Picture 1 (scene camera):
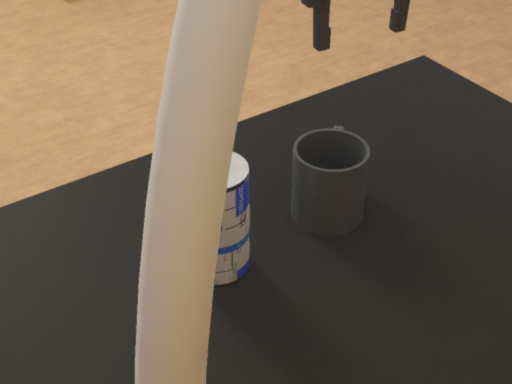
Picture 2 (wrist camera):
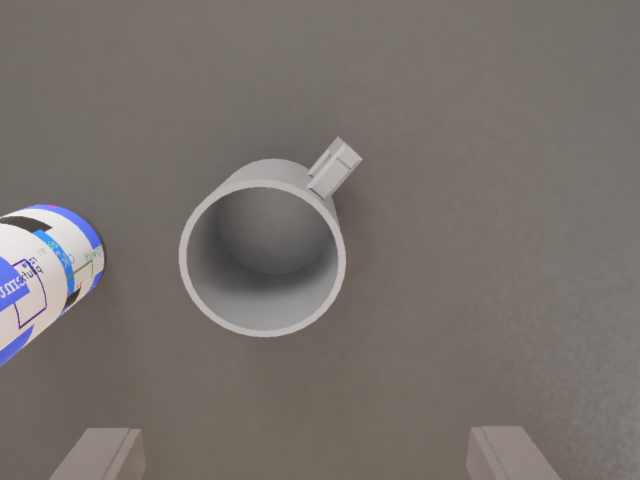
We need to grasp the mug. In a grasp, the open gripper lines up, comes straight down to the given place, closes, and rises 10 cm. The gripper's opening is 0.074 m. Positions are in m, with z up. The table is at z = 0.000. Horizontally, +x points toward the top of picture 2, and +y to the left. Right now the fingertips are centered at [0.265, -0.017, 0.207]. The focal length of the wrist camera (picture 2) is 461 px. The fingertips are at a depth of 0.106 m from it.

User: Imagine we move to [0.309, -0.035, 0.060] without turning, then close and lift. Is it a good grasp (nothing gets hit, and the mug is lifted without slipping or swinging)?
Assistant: No

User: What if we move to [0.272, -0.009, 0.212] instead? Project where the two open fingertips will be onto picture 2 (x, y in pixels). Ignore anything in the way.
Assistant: [96, 435] and [441, 433]

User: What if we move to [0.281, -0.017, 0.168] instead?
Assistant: [183, 307] and [429, 307]

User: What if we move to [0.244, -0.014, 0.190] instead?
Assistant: [164, 464] and [430, 462]

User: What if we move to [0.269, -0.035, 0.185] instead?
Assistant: [237, 373] and [507, 373]

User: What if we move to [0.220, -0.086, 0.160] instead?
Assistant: [397, 453] and [601, 452]
